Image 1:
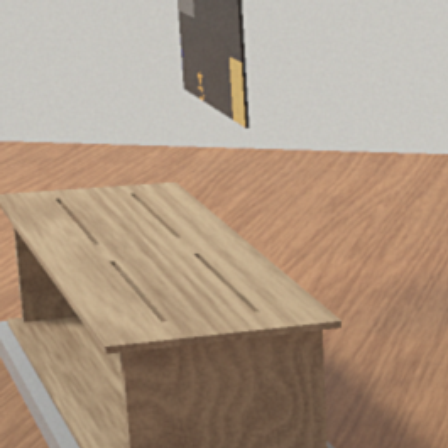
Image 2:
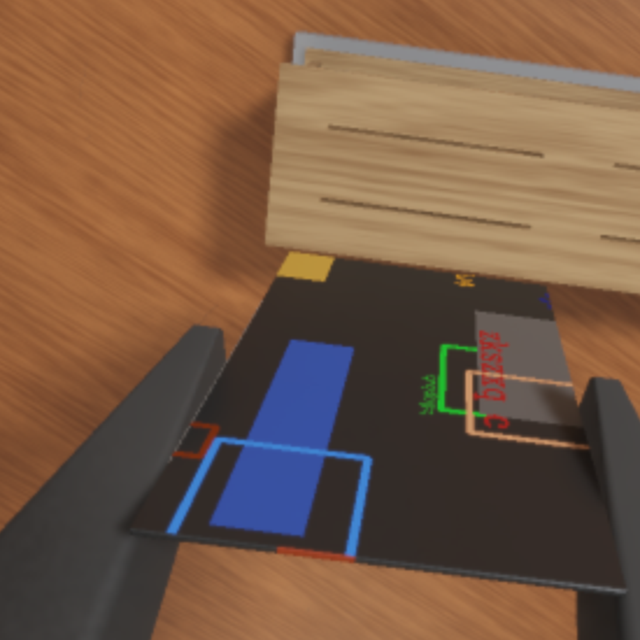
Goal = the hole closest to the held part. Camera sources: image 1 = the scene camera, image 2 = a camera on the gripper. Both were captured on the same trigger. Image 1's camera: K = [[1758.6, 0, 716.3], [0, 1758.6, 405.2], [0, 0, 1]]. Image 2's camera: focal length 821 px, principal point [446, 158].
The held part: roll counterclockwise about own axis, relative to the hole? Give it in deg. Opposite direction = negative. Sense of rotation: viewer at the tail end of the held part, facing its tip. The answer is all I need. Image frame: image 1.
0
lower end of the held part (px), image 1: [214, 107]
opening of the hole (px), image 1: [224, 281]
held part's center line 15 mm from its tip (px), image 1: [210, 37]
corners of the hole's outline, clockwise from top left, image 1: [194, 255], [199, 254], [258, 310], [253, 310]
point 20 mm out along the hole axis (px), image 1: [219, 192]
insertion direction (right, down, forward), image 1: [-0.03, 0.95, 0.32]
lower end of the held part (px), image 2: [418, 270]
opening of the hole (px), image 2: [425, 213]
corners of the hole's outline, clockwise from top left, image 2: [324, 198], [527, 224], [526, 229], [324, 202]
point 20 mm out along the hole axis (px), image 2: [422, 240]
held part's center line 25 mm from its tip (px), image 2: [411, 321]
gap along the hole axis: 38.7 mm
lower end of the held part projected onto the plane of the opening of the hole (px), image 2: [425, 213]
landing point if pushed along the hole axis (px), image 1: [225, 281]
